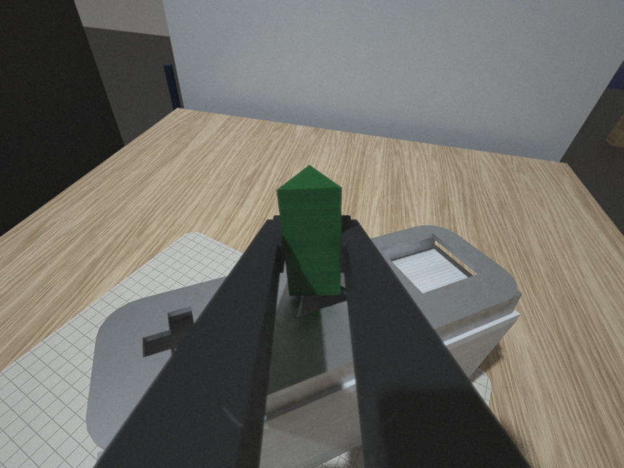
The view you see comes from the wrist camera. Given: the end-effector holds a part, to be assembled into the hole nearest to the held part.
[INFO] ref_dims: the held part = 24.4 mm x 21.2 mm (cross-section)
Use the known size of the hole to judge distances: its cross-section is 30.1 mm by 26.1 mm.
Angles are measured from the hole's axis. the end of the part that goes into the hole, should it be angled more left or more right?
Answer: left
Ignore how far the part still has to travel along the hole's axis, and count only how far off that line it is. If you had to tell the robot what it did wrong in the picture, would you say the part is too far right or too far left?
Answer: I'd say it's too far left.
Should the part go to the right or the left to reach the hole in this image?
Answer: The right
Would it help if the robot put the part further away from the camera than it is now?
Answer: No
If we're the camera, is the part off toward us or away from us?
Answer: away from us
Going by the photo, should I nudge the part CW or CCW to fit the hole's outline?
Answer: Nudge it 23.3° CCW.
